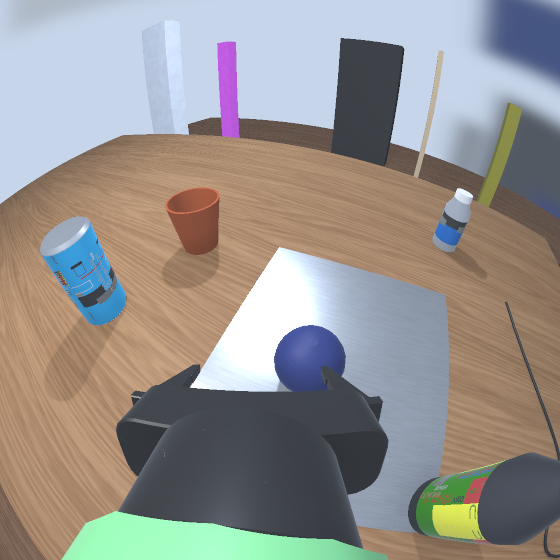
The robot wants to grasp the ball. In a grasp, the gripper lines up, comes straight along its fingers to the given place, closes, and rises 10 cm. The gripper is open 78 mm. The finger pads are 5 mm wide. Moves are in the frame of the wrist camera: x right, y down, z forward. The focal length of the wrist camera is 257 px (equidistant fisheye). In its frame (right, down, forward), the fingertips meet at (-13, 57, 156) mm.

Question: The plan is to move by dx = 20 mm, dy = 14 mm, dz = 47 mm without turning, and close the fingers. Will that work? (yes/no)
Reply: no

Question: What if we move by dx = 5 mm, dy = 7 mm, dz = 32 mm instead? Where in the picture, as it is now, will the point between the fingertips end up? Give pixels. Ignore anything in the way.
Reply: (269, 364)

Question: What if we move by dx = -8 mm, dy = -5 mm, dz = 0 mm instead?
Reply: (247, 362)
